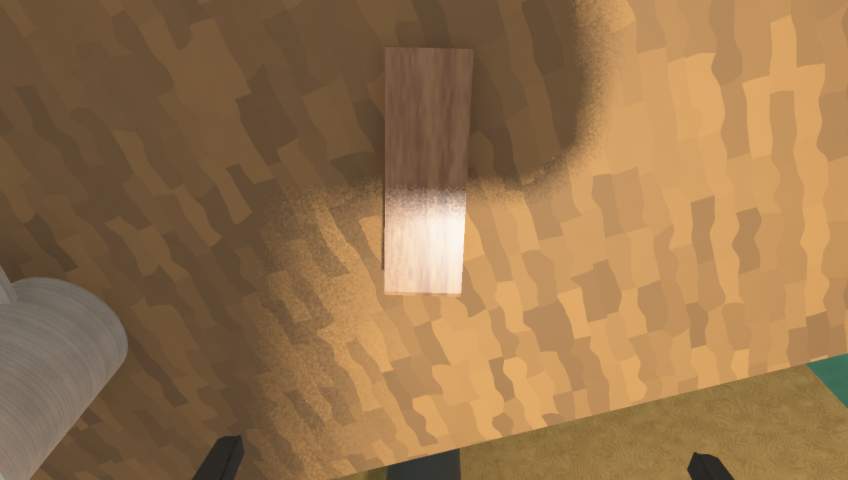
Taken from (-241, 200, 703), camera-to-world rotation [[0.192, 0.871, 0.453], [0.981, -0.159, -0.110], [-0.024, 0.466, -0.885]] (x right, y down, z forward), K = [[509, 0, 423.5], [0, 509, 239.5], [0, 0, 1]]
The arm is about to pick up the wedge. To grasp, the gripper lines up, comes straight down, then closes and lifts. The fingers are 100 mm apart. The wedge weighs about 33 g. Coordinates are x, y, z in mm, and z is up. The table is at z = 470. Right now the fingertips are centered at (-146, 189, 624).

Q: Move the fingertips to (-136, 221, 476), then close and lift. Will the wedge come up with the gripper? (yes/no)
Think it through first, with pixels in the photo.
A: Open fingertips: (415, 198) and (623, 205)
Their height above the table: 6 mm
Way in: a finger hits the wedge at (414, 212).
Answer: no

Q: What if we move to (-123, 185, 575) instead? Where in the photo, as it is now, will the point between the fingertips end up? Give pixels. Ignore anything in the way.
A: (456, 378)

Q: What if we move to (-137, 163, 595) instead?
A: (374, 400)
